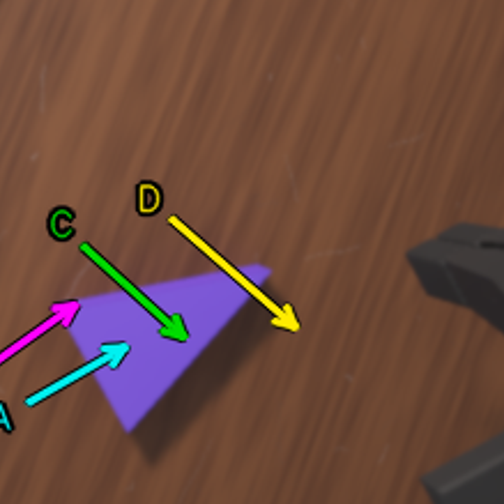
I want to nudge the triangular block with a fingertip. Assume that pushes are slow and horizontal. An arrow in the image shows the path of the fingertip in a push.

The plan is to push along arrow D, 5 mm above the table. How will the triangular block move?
It slides, and turns clockwise by about 35° (seen from above).
